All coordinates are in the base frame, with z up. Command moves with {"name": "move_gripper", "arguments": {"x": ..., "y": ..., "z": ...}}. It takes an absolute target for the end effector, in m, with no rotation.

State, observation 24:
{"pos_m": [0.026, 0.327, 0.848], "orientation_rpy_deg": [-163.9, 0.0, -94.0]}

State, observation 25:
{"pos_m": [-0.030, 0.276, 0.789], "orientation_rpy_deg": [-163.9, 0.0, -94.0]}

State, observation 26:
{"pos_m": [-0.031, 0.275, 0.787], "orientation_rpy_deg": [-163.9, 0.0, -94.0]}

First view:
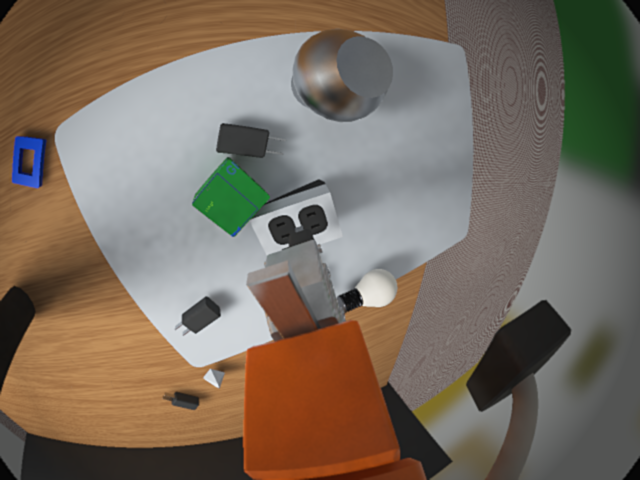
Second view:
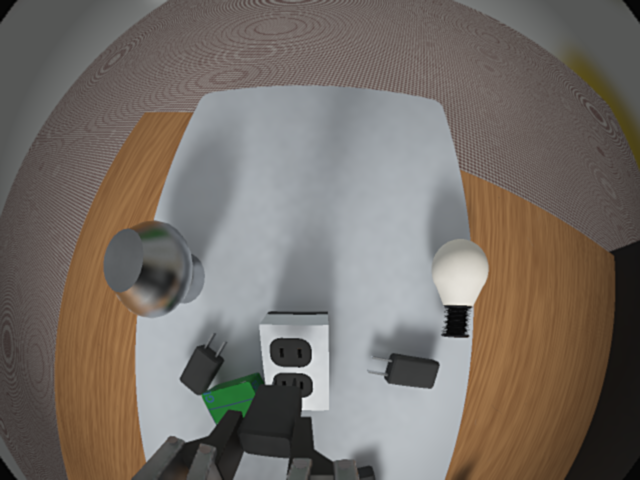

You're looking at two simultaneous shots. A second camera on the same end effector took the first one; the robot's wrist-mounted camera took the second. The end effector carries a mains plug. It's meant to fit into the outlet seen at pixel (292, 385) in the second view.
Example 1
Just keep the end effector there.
{"name": "move_gripper", "arguments": {"x": -0.031, "y": 0.275, "z": 0.787}}
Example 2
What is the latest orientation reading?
[-163.9, 0.0, -94.0]
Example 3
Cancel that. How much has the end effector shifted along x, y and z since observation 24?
[-0.057, -0.052, -0.061]
